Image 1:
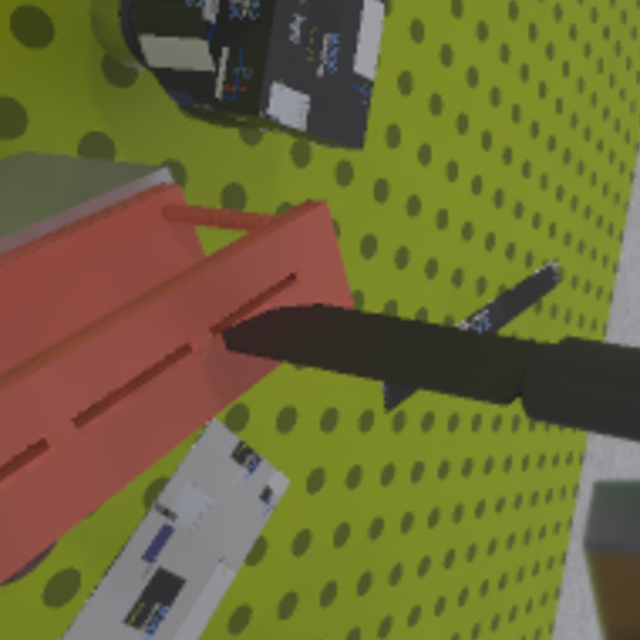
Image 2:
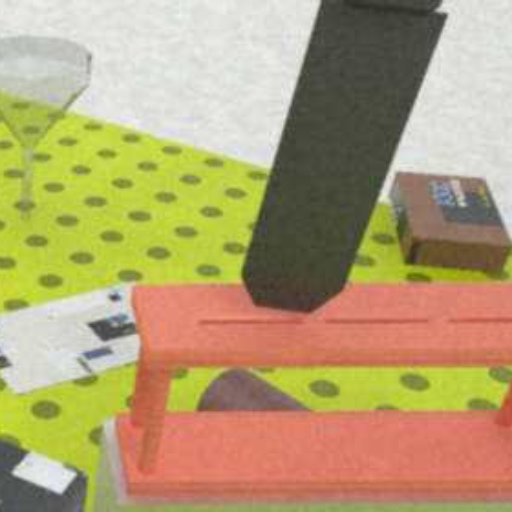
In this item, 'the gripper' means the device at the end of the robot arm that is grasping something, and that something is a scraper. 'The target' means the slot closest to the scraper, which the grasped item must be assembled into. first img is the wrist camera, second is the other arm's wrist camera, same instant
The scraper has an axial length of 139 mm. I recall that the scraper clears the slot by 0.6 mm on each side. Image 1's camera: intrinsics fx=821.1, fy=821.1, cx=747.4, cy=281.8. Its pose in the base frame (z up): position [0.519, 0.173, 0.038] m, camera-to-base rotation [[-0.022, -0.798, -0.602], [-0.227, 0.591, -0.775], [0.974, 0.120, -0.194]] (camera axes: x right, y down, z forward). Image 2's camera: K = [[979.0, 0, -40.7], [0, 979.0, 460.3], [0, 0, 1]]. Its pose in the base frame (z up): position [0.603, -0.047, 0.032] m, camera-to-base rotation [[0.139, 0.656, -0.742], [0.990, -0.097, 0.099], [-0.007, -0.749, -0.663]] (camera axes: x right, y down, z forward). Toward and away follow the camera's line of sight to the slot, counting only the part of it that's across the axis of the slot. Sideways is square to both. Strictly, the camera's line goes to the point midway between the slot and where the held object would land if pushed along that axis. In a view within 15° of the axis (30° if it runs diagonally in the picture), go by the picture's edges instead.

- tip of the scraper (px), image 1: (247, 320)
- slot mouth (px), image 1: (259, 303)
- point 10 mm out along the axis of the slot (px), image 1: (297, 309)
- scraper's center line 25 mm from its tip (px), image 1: (341, 337)
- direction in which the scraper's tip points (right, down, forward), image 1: [-0.96, -0.14, 0.26]
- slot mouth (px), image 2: (252, 319)
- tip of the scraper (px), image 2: (282, 309)
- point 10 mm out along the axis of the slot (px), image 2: (259, 285)
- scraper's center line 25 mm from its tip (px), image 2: (312, 220)
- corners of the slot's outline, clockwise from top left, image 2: (199, 316), (302, 316), (305, 321), (201, 322)
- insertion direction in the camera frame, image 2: [0.01, 0.75, 0.66]
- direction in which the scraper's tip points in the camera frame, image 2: [-0.06, 0.74, 0.67]
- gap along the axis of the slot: 2.9 mm
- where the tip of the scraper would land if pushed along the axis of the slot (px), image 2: (279, 319)
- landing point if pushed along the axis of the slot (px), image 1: (236, 318)

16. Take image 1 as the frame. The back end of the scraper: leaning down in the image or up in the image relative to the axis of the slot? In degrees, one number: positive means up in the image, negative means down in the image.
-2

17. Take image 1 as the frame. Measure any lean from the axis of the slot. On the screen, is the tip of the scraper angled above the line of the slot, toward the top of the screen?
Yes

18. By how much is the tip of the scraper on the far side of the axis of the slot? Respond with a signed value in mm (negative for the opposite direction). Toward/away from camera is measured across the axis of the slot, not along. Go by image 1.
-5.7

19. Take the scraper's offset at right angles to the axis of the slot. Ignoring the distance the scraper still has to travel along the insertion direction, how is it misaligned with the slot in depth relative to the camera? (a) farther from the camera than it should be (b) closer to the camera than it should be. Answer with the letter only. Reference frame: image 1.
b

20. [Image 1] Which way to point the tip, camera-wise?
Toward the camera.

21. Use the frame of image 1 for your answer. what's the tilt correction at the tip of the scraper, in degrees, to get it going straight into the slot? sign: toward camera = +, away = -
+4°

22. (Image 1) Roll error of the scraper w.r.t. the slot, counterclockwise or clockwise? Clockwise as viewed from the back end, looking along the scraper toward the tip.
clockwise

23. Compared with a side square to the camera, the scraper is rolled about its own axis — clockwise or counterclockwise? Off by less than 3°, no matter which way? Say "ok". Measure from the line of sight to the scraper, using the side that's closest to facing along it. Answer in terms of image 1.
counterclockwise

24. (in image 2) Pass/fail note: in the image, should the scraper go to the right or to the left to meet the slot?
To the left
